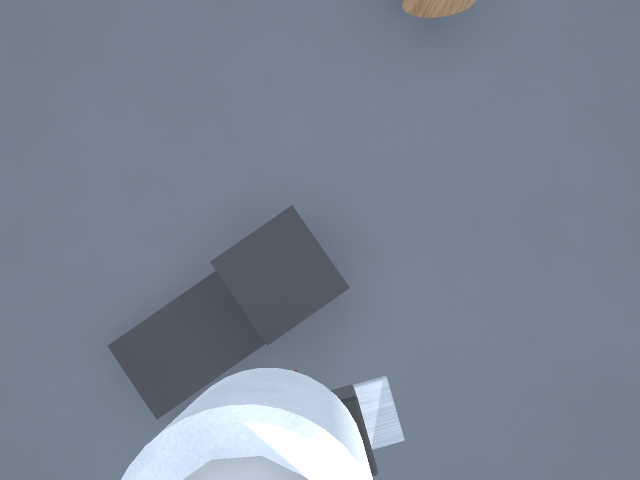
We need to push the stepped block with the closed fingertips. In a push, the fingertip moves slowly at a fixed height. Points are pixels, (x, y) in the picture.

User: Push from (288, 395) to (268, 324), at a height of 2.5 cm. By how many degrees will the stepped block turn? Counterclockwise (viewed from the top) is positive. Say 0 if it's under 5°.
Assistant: 0
